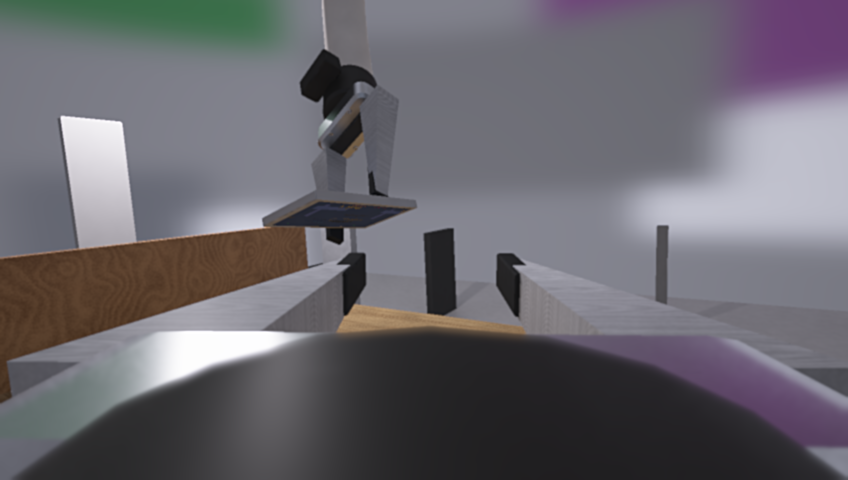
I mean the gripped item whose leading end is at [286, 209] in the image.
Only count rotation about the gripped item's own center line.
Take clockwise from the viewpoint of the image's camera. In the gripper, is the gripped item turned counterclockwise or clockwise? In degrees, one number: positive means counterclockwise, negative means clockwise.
-18
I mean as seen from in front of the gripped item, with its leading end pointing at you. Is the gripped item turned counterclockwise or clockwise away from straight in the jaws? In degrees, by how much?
clockwise, 18°
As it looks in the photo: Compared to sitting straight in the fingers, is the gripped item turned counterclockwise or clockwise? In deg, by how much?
clockwise, 18°
